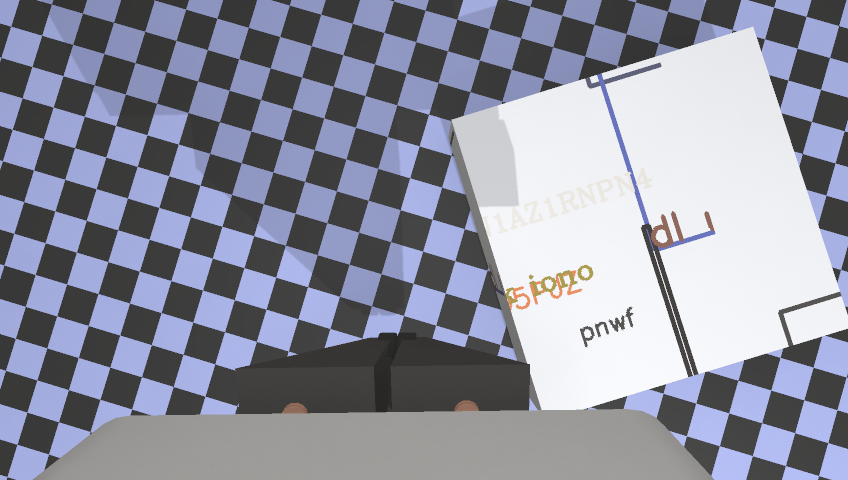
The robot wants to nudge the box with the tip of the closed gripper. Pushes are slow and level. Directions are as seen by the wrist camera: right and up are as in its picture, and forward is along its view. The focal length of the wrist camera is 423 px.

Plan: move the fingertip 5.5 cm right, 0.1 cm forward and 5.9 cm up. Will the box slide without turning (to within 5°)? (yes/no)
no
